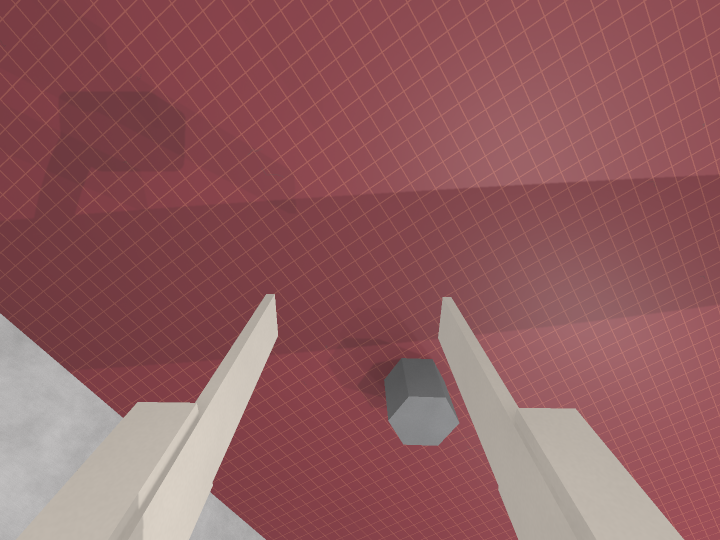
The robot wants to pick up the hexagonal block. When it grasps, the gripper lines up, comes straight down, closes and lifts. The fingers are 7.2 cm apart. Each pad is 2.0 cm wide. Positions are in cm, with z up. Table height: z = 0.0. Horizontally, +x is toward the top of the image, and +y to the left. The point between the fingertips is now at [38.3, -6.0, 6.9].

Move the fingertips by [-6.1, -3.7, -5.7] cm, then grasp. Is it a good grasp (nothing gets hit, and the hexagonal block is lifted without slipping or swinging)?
No.

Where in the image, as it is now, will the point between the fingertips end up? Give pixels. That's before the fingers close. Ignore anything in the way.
[415, 356]

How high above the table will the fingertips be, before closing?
1.2 cm
